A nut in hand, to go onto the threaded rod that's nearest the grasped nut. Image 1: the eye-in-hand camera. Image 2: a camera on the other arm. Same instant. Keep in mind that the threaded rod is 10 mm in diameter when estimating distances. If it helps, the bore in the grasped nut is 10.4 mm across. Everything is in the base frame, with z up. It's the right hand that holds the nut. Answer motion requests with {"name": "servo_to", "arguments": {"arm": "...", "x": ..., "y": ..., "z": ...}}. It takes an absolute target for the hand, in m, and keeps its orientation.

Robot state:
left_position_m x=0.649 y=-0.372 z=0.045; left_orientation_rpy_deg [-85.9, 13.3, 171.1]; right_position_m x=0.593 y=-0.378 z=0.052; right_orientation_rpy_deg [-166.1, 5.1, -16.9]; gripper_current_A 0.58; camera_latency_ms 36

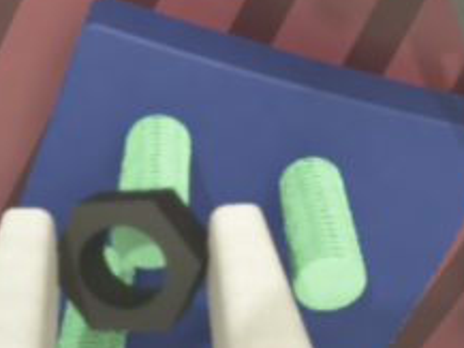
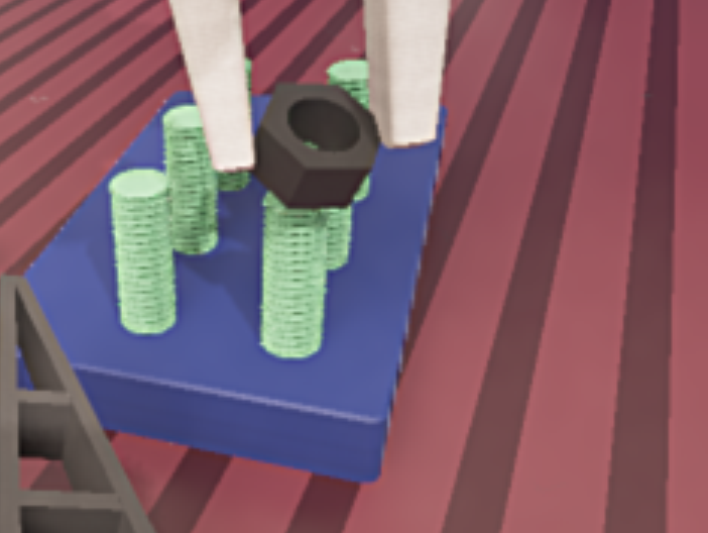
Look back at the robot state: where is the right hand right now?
x=0.593 y=-0.378 z=0.052
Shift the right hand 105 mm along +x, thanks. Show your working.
Now at x=0.593 y=-0.378 z=0.052
Move by x=0.105 y=0.000 z=0.000
x: 0.593 + 0.105 = 0.698
y: -0.378 + 0.000 = -0.378
z: 0.052 + 0.000 = 0.052
Answer: {"name": "servo_to", "arguments": {"arm": "right", "x": 0.698, "y": -0.378, "z": 0.052}}
